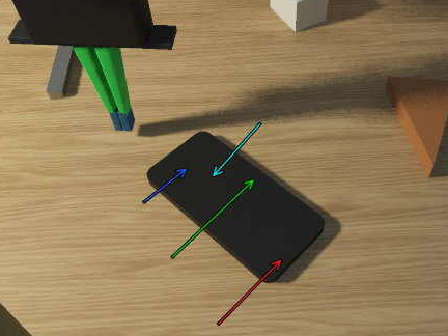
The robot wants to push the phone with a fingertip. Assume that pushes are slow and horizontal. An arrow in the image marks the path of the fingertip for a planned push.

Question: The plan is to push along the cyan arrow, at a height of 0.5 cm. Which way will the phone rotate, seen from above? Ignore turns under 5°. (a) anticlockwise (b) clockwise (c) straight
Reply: a
